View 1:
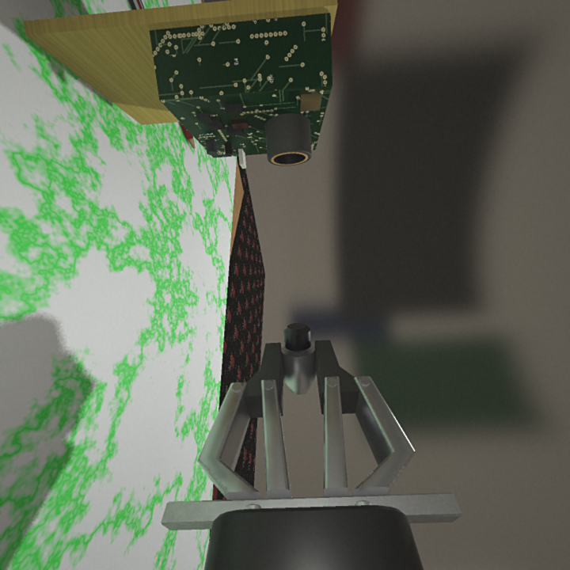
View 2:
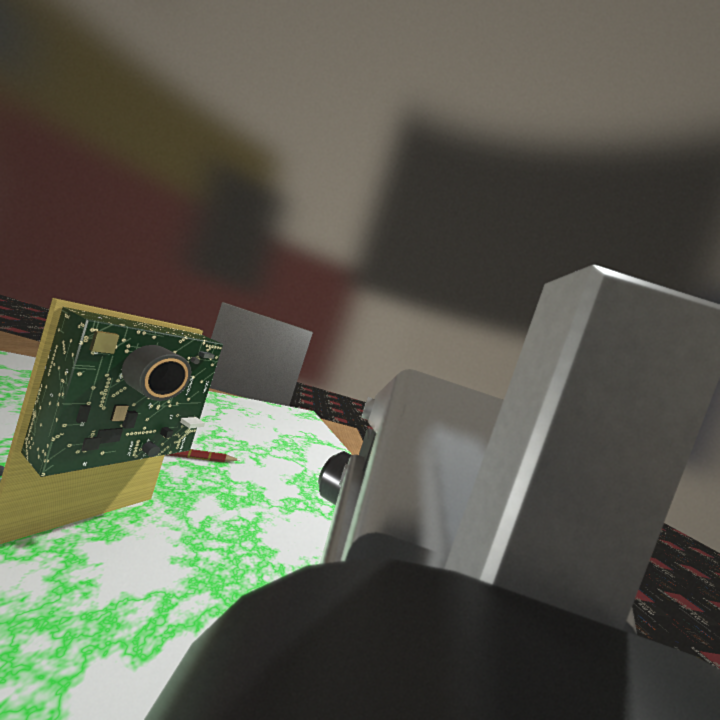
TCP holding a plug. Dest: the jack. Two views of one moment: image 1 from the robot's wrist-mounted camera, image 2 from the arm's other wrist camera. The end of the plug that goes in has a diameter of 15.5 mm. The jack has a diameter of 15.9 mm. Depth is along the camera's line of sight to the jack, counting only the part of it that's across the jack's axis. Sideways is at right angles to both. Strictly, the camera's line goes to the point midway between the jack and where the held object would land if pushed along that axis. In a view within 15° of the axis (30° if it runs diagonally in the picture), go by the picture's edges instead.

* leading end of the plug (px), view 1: (296, 326)
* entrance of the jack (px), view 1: (289, 159)
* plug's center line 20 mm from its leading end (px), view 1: (298, 358)
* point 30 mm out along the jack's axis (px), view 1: (293, 221)
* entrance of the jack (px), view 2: (167, 378)
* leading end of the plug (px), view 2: (328, 470)
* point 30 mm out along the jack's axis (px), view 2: (210, 402)
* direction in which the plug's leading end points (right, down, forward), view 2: [-0.85, -0.30, 0.44]
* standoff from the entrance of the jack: 87.7 mm
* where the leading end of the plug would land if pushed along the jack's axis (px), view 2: (173, 381)
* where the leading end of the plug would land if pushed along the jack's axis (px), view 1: (286, 161)
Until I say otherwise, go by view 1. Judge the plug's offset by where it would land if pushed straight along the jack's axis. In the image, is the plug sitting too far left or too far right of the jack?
Left
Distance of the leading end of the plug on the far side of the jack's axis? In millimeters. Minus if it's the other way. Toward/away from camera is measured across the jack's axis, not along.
+3.2
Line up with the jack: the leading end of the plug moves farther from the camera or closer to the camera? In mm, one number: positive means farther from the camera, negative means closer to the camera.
-3.2
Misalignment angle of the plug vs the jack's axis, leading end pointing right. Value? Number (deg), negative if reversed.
0.0
